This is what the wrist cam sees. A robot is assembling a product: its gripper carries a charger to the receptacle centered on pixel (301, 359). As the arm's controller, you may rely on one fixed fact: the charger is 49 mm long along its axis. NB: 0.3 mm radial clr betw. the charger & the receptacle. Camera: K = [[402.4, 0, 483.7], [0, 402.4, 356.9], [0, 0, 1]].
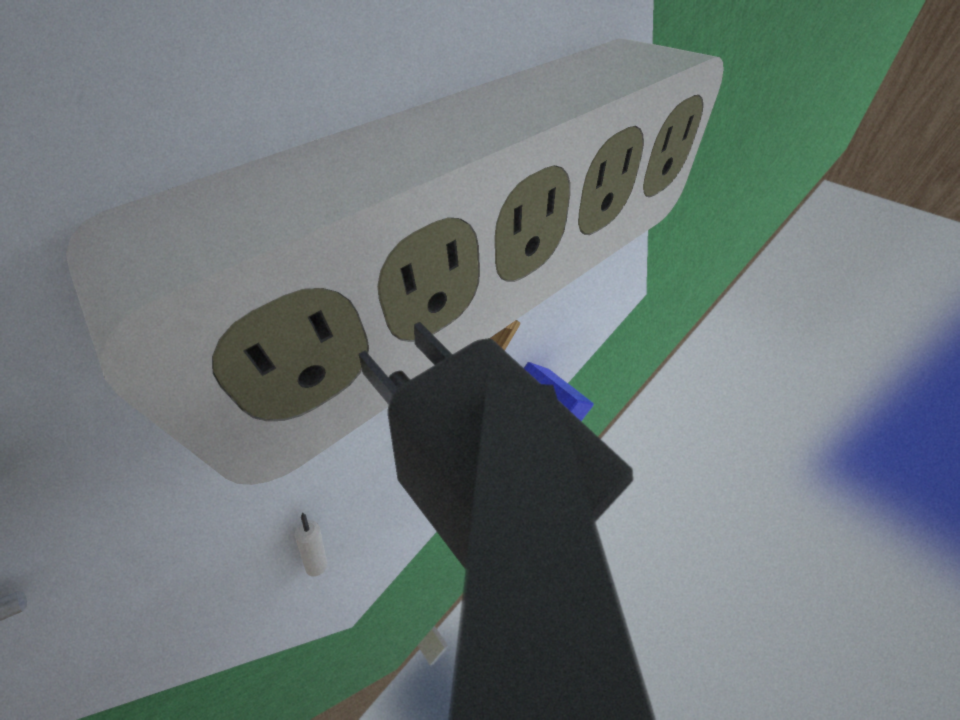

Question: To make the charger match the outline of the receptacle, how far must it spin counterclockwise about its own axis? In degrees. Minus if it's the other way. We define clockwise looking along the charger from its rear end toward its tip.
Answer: 5
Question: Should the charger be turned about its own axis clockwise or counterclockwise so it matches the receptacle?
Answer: Counterclockwise
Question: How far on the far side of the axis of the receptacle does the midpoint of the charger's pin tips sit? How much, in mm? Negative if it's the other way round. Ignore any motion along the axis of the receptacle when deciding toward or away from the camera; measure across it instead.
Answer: 5.4
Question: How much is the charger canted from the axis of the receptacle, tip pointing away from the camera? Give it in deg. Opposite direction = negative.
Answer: -7
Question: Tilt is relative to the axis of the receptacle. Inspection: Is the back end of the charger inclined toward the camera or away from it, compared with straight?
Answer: The back end is inclined 7° away from the camera.
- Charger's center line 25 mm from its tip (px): (467, 445)
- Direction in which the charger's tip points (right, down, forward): [-0.66, -0.63, 0.40]
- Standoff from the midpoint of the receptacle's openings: 11.1 mm
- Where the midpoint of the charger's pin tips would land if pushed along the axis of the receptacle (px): (365, 333)
